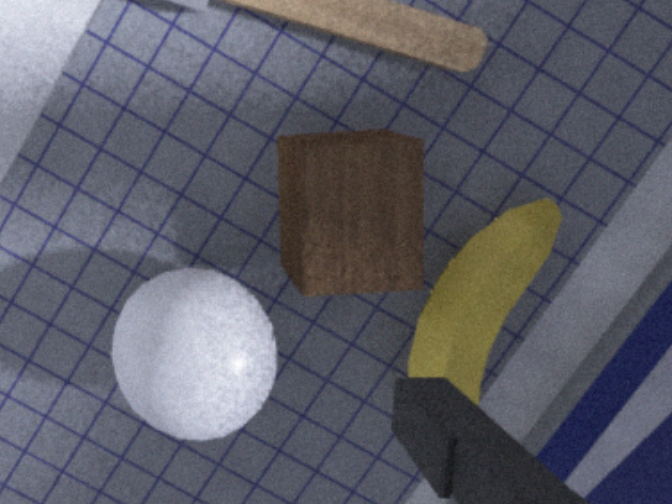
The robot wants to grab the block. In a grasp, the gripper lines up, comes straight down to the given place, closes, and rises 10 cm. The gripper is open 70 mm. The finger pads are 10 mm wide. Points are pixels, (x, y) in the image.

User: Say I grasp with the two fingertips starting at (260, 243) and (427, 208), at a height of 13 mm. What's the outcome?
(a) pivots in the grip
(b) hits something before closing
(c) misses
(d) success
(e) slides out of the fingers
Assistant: d
